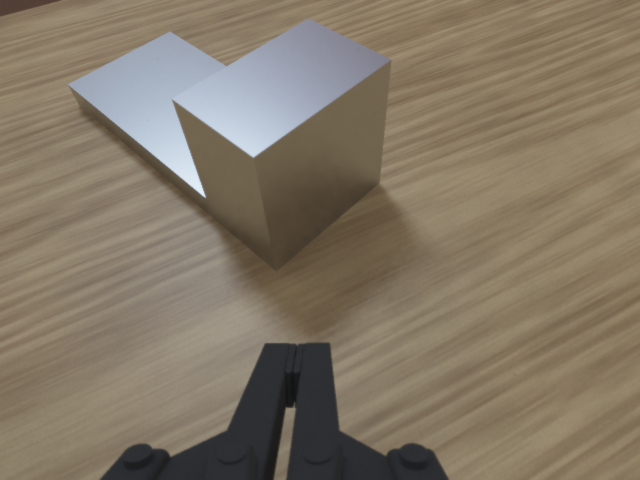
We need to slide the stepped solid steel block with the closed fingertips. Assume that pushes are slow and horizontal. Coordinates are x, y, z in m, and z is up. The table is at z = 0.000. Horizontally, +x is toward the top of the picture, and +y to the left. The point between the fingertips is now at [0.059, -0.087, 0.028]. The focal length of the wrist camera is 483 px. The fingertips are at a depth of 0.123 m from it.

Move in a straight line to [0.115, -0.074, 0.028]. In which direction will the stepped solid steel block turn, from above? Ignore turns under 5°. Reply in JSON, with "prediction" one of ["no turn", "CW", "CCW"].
{"prediction": "no turn"}

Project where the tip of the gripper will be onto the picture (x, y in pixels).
[263, 195]

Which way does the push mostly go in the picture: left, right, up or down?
up

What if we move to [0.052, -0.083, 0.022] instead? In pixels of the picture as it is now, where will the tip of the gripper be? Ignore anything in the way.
[283, 396]

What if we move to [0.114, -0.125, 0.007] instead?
[413, 233]
